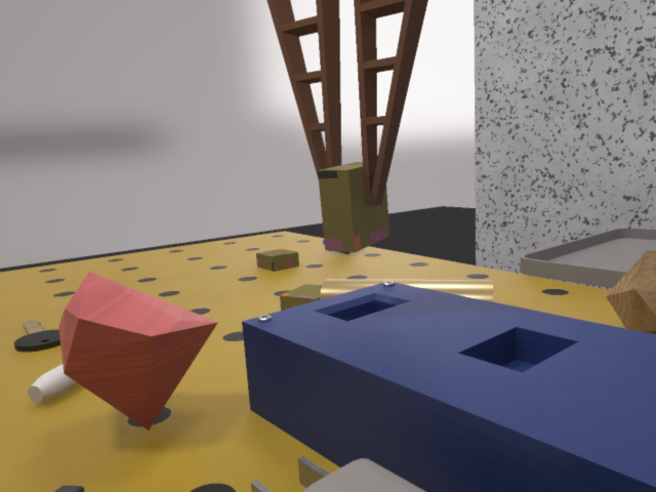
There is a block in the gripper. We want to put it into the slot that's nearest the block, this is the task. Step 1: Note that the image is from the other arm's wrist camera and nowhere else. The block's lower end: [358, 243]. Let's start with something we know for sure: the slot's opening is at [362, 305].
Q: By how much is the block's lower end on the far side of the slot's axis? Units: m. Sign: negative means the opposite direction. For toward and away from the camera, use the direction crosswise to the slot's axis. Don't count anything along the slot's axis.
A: -0.0012
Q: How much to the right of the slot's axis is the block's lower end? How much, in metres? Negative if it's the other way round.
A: -0.0003
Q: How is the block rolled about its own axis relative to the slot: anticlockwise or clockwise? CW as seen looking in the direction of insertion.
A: anticlockwise
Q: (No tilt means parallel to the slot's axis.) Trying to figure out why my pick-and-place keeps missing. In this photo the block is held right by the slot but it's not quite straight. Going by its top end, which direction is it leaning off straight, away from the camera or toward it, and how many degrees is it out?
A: Toward the camera, 4°
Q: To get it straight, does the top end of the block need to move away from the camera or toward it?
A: Away
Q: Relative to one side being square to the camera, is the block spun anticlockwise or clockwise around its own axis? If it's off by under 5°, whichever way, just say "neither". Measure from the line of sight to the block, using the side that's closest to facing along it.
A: clockwise
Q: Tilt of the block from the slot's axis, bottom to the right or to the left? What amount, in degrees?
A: right, 2°
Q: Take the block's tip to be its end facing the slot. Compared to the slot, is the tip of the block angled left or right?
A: Right.
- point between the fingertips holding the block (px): [353, 205]
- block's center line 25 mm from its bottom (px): [352, 167]
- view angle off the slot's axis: 74°
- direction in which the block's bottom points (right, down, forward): [0.09, 0.96, 0.25]
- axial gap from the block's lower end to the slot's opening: 0.0221 m
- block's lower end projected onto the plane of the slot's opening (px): [361, 306]
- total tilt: 4°
